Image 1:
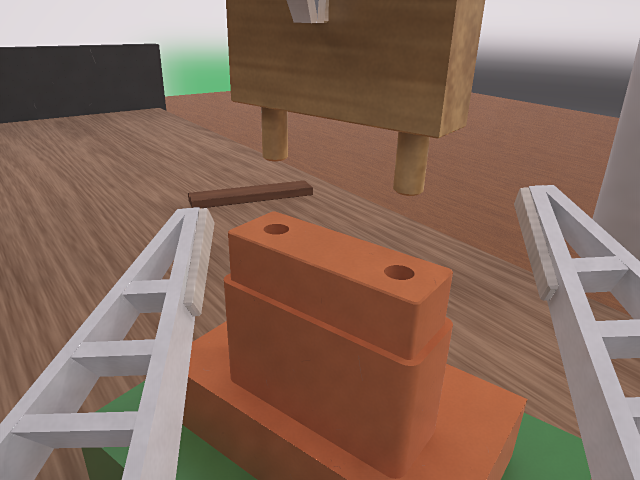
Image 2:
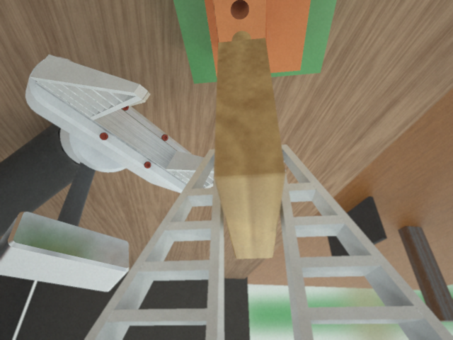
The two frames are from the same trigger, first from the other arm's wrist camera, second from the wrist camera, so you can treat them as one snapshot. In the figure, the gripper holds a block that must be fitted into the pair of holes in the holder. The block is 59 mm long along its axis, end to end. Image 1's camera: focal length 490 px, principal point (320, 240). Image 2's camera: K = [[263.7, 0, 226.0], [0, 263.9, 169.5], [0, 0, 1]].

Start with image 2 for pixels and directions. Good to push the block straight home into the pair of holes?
Yes. It's lined up and straight, so guide it straight in.
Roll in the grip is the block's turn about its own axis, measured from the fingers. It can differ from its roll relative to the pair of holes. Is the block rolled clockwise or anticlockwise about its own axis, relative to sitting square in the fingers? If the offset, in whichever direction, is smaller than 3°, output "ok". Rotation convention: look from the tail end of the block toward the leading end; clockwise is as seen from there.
ok
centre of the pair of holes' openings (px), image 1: (332, 248)
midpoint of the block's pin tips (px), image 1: (335, 173)
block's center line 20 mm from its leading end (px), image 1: (339, 86)
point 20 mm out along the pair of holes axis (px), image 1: (335, 173)
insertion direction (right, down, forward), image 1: [-0.02, 0.90, 0.43]
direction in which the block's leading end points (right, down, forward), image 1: [-0.02, 0.90, 0.43]
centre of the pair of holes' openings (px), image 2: (242, 56)
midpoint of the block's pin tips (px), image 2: (244, 86)
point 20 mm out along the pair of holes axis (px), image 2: (244, 86)
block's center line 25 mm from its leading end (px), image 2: (247, 134)
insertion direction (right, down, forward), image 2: [0.00, -0.83, 0.56]
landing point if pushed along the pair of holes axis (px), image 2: (242, 56)
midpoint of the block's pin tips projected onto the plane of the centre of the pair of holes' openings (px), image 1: (332, 248)
